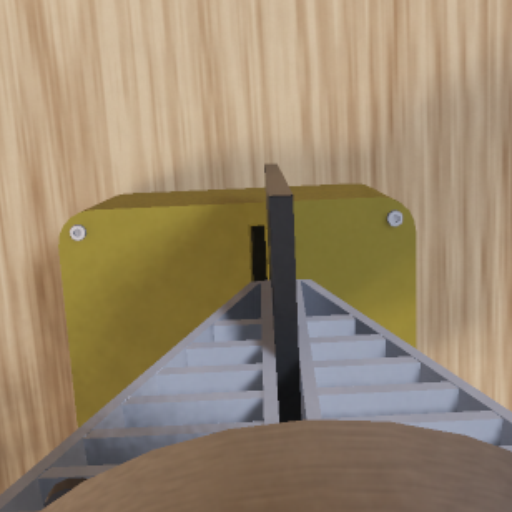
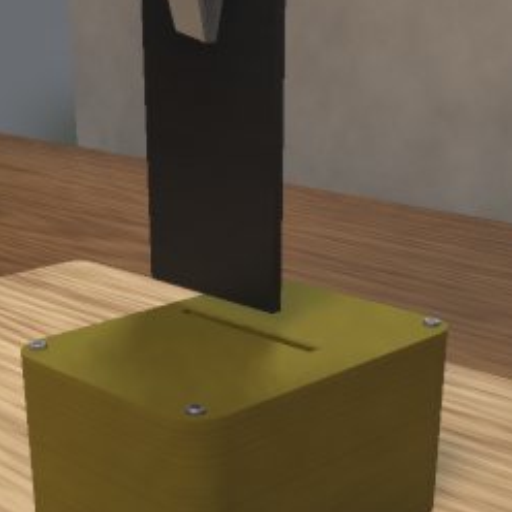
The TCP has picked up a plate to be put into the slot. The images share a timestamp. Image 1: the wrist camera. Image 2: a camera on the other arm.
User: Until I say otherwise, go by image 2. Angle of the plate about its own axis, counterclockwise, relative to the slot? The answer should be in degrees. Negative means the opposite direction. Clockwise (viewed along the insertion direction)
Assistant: 0

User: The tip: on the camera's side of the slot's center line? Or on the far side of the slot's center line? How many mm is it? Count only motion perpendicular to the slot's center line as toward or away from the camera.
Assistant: far side, 14.2 mm

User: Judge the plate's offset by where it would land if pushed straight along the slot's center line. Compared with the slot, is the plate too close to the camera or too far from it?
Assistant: Too far

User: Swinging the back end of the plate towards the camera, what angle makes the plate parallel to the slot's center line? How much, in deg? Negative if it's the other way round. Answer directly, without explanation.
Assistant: 0

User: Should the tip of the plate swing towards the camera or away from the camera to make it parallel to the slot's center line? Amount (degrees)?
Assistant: 0°

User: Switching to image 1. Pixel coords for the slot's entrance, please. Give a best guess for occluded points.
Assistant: [261, 314]

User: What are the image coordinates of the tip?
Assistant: [274, 256]

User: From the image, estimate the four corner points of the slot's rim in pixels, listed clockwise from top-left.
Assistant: [250, 226], [264, 225], [272, 397], [259, 398]

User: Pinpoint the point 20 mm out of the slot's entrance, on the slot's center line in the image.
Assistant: [262, 333]

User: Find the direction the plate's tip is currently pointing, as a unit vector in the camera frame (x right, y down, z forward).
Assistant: [-0.02, -0.22, 0.98]

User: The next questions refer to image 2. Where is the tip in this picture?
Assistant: [212, 294]

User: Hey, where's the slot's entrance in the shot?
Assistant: [245, 327]

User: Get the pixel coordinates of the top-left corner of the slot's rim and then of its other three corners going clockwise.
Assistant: [178, 309], [188, 306], [319, 347], [309, 351]

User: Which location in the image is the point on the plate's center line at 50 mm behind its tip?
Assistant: [210, 94]

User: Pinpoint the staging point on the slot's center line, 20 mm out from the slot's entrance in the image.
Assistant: [245, 249]

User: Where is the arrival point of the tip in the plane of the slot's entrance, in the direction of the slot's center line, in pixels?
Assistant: [213, 311]

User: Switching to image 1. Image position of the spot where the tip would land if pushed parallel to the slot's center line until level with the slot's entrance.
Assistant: [274, 253]
